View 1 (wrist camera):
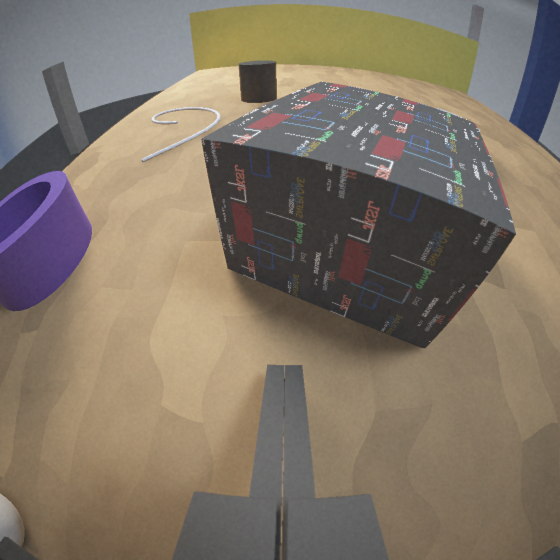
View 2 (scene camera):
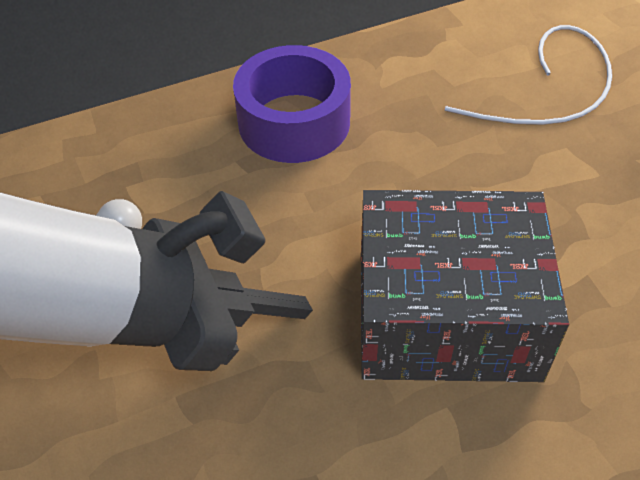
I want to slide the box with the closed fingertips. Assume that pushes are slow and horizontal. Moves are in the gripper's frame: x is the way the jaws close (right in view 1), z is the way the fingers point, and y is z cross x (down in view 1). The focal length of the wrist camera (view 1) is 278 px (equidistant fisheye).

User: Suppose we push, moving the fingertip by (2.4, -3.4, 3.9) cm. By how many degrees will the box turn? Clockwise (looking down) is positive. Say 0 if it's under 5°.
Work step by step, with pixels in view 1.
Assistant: The push goes from (284, 374) to (332, 277).
In view 1, it goes mostly up.
The center of mass is at (370, 180). Projected to the push's height, it's at (360, 224).
The push's line passes through the center of mass.
Pushing up, through the center of mass, slides it with almost no turn.
Answer: 0
